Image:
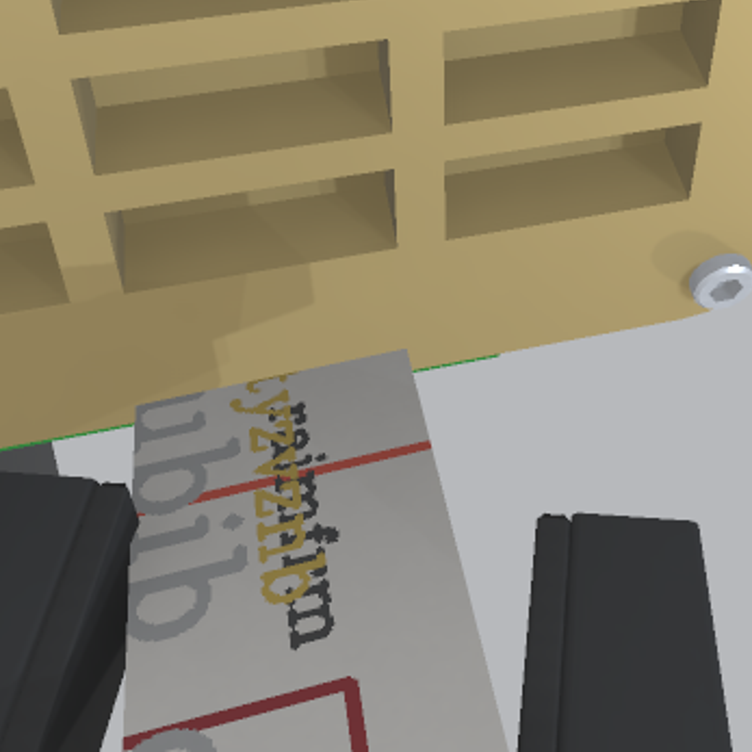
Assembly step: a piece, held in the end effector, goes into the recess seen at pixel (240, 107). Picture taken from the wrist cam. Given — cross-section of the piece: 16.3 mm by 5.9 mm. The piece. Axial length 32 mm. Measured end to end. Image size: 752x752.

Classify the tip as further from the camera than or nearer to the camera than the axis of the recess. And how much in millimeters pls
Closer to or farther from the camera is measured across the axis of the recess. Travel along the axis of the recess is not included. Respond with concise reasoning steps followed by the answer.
Tip at [279, 407], recess at [240, 107]
Gap along the axis ≈ 12.1 mm
Pushed straight in, it lands at [265, 257]
Its miss has a component of 151.0 px further from the camera
Scale that way ≈ 10.43 px/mm
Offset = 151.0 / 10.43 = 14.5 mm
So: Further, 14.5 mm
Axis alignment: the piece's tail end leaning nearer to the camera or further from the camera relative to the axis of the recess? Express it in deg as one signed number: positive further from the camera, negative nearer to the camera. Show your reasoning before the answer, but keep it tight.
If it were straight, the piece would be seen about 56° from end-on
It's seen about 40° from end-on
Its tail end leans 56 - 40 = 16° nearer to the camera, so its tip points further from the camera
So: -16
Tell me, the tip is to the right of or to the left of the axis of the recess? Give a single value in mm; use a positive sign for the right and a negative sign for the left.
0.7
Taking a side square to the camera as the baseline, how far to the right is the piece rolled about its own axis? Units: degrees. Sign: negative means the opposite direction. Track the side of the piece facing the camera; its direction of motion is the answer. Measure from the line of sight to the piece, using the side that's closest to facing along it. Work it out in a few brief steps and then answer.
Across its tip, its midline runs from [154, 434] to [399, 381]
Square to the camera, that would run from [153, 431] to [399, 384]
So it's rolled about 2° to the left
So: -2
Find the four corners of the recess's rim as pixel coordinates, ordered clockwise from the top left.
[70, 79], [388, 38], [392, 132], [94, 176]
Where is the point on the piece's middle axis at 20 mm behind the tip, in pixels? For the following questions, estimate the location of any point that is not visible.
[309, 680]
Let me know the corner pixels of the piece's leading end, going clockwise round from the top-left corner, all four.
[148, 404], [396, 352], [402, 410], [160, 464]
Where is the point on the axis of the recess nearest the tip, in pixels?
[254, 258]
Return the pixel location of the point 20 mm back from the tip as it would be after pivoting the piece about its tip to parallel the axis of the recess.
[312, 746]
